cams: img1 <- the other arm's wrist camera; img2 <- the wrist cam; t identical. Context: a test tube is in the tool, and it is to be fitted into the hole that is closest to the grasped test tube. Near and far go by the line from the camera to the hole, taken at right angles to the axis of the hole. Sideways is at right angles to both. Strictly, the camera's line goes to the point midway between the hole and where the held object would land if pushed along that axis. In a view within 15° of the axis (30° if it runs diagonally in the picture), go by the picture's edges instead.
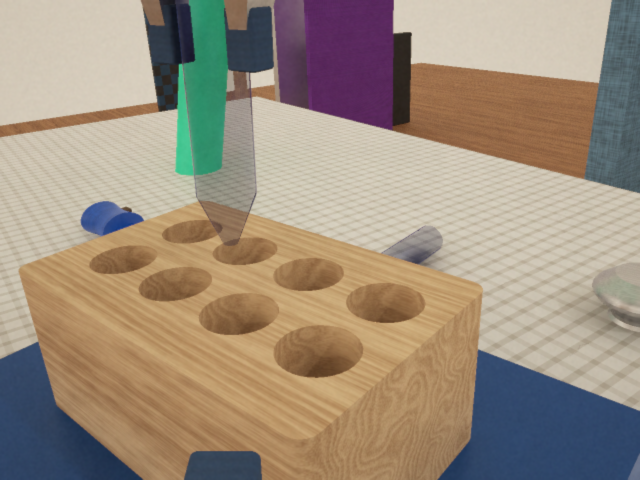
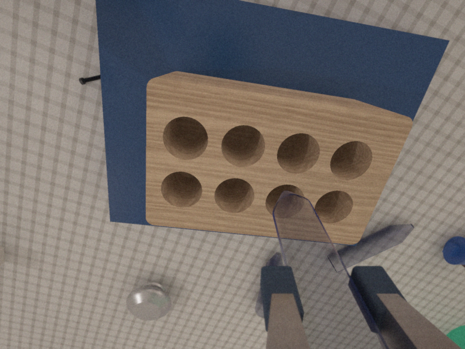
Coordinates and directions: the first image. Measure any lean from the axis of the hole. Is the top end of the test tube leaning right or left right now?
Right
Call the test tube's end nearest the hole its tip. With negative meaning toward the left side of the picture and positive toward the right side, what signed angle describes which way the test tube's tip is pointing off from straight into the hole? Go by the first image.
-2°
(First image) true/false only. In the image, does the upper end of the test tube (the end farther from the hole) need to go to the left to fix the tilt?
true
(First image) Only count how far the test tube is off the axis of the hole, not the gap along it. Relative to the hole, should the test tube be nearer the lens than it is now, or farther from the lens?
Farther
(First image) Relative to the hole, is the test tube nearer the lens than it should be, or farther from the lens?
Nearer
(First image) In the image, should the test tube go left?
No
